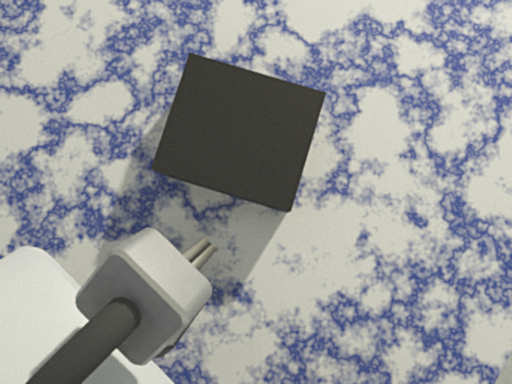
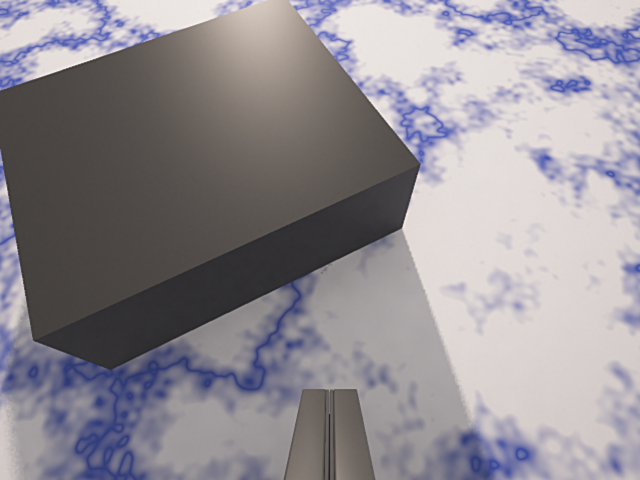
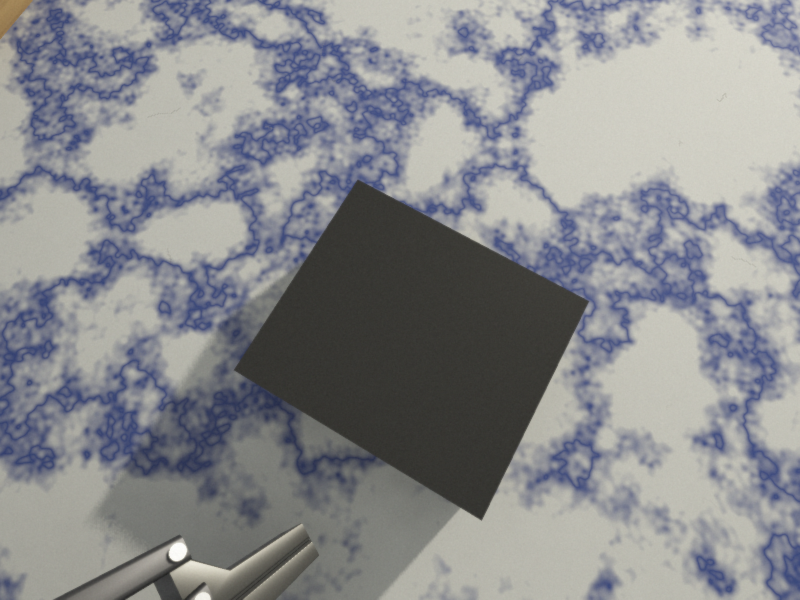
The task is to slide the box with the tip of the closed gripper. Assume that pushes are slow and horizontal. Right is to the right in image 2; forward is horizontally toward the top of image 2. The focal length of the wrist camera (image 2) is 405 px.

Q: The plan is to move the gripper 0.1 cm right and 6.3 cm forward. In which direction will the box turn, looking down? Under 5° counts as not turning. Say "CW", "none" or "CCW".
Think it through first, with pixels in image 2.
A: The push goes from (330, 423) to (330, 195).
In image 2, it goes mostly up.
The center of mass is at (205, 164). Projected to the push's height, it's at (207, 168).
The push's line passes right of the center of mass.
Pushing up, right of the center of mass, turns it counterclockwise.
Answer: CCW

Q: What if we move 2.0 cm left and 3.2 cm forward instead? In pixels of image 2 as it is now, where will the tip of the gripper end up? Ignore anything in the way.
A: (255, 292)
